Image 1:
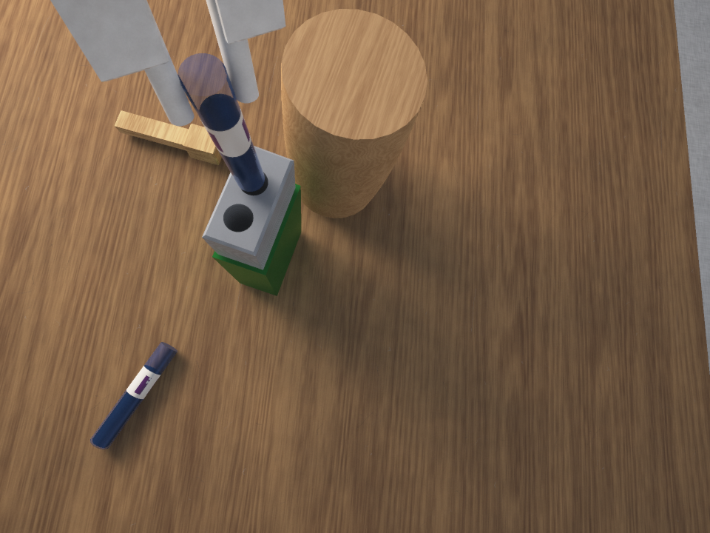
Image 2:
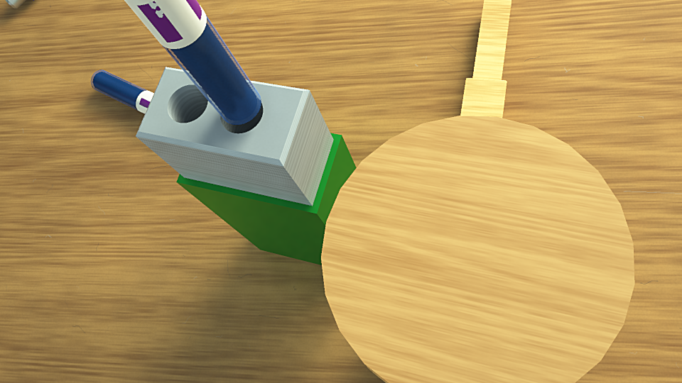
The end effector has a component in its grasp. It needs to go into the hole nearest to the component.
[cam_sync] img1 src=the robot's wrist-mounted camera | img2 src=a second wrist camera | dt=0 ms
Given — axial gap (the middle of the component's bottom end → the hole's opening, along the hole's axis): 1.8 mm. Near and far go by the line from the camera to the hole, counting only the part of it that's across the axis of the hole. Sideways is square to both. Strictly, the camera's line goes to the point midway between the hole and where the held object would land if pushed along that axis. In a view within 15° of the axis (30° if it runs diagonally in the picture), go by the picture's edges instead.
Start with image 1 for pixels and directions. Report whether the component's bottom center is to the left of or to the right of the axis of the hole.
left
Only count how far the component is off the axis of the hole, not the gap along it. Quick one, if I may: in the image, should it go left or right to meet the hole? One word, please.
right
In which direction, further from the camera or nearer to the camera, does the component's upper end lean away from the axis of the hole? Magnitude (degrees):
nearer, 1.2 deg
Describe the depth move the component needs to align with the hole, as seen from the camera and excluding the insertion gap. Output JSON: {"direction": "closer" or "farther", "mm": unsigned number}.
{"direction": "closer", "mm": 1.0}
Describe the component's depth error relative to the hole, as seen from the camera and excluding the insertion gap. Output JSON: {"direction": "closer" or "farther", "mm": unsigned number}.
{"direction": "farther", "mm": 1.0}
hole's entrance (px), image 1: (253, 182)
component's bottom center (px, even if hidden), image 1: (250, 179)
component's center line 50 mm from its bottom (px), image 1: (227, 129)
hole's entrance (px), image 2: (241, 113)
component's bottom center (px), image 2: (241, 107)
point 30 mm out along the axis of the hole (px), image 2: (203, 62)
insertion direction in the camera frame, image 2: [0.20, 0.35, 0.91]
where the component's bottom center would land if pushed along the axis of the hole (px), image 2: (243, 109)
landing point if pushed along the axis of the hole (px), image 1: (251, 180)
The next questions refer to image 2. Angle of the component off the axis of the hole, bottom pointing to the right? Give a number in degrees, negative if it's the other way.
0.5
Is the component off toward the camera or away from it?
away
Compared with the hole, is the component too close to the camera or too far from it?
Too far
